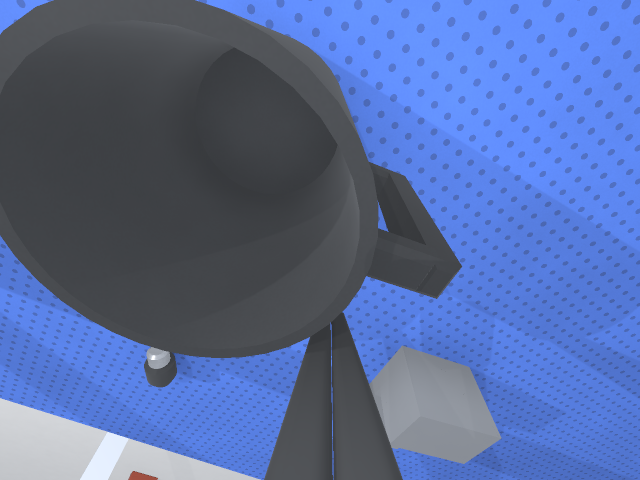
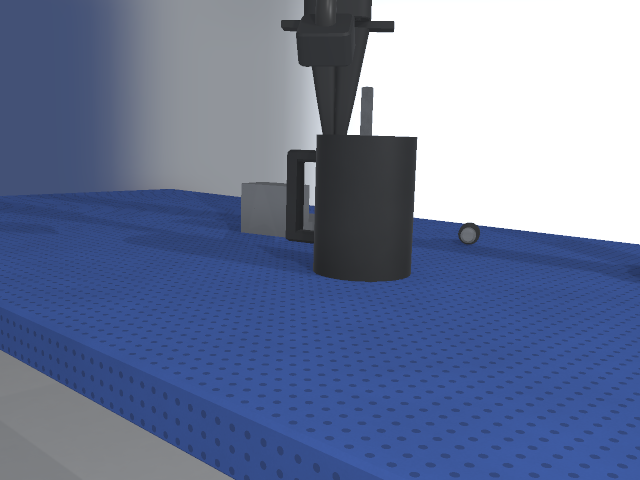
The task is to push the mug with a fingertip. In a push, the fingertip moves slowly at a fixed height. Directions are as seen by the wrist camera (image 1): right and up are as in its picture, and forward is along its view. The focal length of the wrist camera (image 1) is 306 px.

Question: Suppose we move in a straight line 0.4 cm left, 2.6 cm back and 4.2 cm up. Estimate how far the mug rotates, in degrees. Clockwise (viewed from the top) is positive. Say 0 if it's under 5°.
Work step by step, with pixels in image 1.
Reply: The push goes from (330, 315) to (319, 179).
In image 1, it goes mostly up.
The center of mass is at (266, 157). Projected to the push's height, it's at (248, 191).
The push's line passes right of the center of mass.
Pushing up, right of the center of mass, turns it counterclockwise.
Answer: -26
